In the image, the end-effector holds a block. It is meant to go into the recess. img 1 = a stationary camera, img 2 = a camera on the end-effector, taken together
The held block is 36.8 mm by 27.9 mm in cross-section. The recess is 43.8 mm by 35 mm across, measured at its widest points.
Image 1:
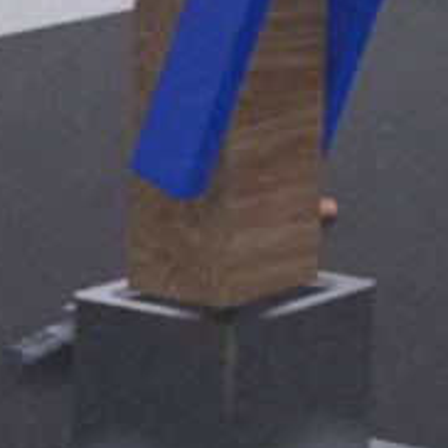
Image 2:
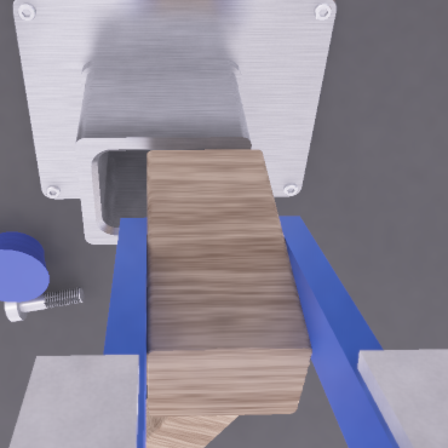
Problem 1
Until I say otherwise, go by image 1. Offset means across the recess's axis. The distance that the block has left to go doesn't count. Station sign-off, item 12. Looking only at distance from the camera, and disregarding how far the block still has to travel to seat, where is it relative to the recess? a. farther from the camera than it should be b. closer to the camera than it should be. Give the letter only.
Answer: b
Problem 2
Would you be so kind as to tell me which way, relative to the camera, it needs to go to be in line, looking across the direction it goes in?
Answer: Away from the camera
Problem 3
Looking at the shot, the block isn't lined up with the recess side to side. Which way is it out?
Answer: Left
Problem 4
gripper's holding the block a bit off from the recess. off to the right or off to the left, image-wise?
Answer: to the left
